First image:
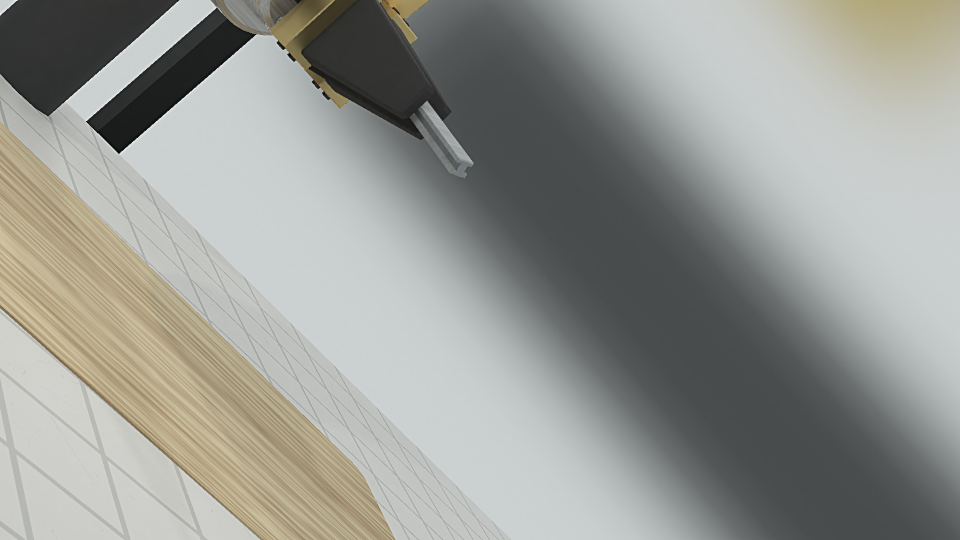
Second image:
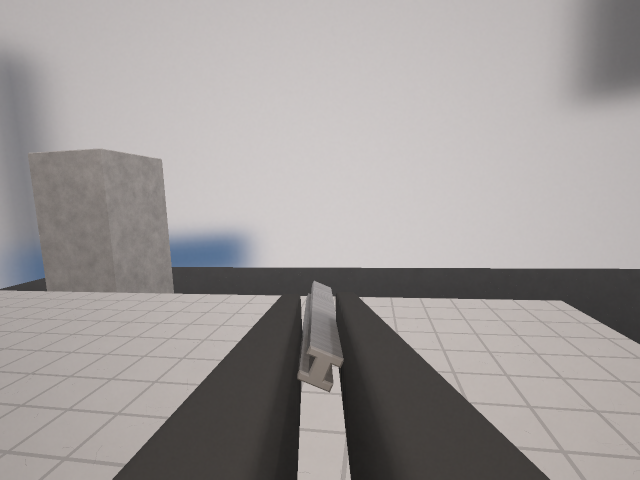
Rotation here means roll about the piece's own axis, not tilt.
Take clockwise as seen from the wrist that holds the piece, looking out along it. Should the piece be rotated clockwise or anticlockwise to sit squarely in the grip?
Anticlockwise
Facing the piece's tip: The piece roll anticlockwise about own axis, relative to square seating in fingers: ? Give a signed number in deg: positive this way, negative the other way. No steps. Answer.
24.9
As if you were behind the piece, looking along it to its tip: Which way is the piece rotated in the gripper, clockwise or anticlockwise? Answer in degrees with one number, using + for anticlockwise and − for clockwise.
-24.9
